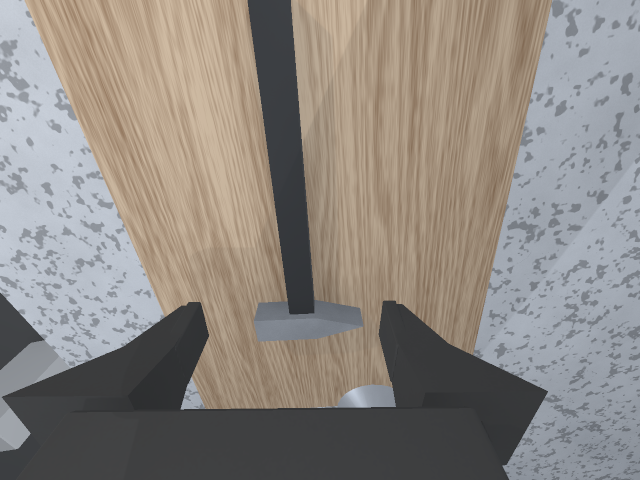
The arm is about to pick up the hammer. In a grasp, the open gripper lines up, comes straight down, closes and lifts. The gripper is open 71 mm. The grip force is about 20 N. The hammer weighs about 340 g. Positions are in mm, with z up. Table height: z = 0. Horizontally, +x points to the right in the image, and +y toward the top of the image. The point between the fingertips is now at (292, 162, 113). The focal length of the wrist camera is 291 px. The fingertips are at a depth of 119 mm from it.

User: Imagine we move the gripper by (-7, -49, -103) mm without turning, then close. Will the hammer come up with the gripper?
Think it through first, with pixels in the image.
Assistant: Open fingertips: (251, 274) and (340, 273)
Their height above the table: 10 mm
Way in: clear.
The fingers overlap it by 7 mm from their tips.
Width at the pads: 21 mm
Once gripped, the pads press on it head-on.
Weight: about 340 g
Center of mass: (298, 305), 31 mm horizontally from the middle of where it's gripped
The pads can hold that.
Answer: Yes.

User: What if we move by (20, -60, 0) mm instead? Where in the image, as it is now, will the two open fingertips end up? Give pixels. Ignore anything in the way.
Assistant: (266, 409) and (407, 407)

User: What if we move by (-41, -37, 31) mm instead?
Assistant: (82, 455) and (275, 453)

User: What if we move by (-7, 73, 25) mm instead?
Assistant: (69, 144) and (402, 143)

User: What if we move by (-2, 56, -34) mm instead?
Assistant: (204, 161) and (373, 161)

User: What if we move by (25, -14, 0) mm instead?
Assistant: (269, 343) and (434, 342)

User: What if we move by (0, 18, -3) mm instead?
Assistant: (199, 278) and (383, 277)

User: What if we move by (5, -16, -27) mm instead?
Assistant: (240, 305) and (377, 304)

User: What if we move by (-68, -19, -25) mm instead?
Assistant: (95, 313) and (234, 312)
